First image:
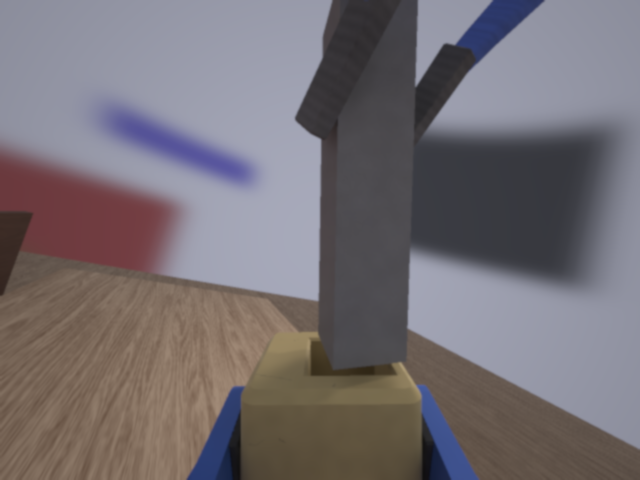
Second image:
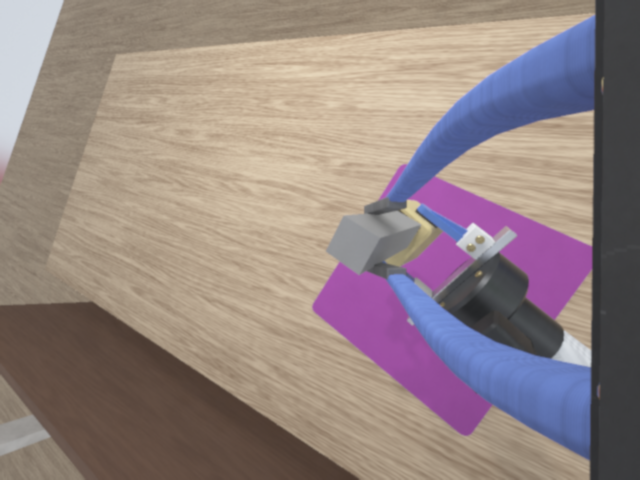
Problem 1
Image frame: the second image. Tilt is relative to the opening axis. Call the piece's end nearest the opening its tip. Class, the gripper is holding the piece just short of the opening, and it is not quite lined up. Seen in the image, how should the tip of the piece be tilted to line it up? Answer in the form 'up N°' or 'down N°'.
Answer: down 2°
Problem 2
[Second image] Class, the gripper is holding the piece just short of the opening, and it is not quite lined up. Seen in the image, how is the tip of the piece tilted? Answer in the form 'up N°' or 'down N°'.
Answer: up 2°
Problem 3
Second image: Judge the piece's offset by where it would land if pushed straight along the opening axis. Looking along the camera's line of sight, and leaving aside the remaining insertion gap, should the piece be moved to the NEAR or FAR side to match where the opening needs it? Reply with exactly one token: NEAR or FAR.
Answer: FAR
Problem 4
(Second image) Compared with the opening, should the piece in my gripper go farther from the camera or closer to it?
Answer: It should go farther from the camera.
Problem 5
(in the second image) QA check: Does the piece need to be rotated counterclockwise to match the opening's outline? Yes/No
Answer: No
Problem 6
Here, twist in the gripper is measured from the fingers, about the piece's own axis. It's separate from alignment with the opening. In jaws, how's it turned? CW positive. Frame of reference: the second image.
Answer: +31°
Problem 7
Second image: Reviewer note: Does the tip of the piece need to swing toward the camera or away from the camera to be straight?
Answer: The tip needs to swing 3° toward the camera.
